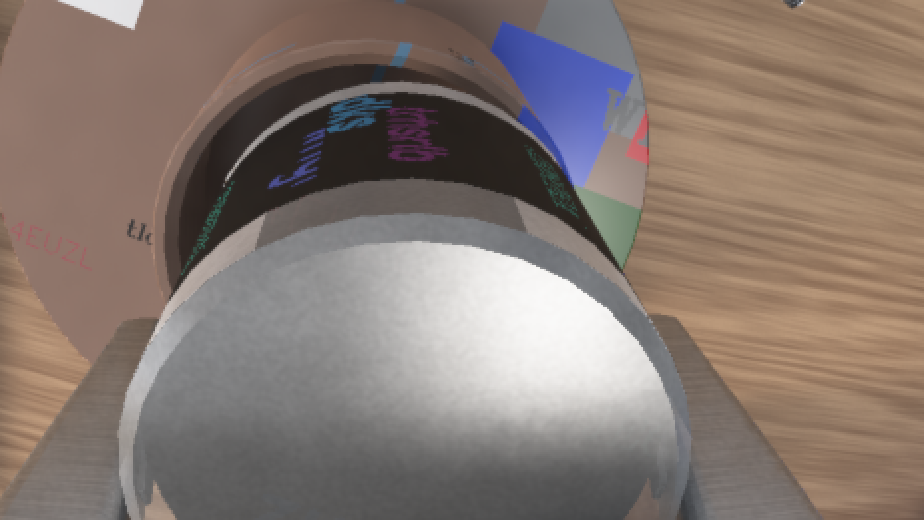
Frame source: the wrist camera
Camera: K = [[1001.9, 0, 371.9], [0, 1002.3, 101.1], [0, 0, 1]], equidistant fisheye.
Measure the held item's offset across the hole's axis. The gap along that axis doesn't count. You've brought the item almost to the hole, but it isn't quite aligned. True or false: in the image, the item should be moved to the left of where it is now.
True
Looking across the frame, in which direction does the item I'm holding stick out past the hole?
To the right.
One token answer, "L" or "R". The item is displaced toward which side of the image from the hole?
R
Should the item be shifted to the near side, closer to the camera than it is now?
Yes
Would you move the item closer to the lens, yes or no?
Yes
